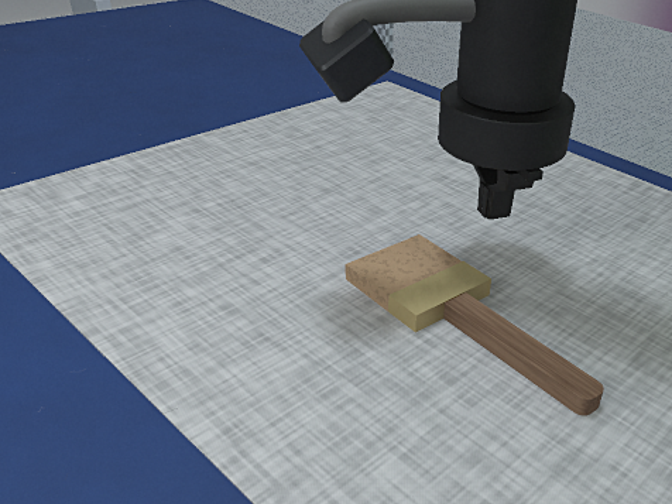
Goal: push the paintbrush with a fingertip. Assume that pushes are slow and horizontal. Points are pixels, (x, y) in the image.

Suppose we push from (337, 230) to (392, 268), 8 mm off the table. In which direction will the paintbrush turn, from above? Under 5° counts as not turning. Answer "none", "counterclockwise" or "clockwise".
none
